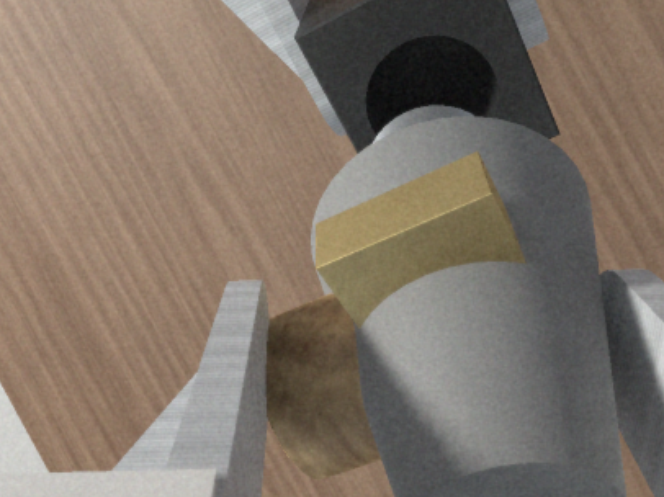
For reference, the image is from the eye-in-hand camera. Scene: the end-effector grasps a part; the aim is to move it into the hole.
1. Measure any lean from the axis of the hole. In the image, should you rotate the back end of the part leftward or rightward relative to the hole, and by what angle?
Leftward, 5°
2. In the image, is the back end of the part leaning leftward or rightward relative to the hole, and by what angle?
Rightward, 5°
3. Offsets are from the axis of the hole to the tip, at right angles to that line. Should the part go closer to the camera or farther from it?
Closer
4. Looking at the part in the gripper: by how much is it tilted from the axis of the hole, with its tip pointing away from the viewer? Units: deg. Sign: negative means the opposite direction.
-8
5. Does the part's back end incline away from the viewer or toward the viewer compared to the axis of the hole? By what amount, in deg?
8° away
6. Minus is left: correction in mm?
1 mm
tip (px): (430, 160)
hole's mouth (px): (431, 101)
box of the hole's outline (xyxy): [365, 35, 498, 161]
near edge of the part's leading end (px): (426, 106)
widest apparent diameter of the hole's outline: 134 px
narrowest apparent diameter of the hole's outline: 124 px
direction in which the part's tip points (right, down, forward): [0.00, -0.64, 0.77]
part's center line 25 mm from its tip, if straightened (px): (436, 236)
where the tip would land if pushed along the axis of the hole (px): (429, 152)
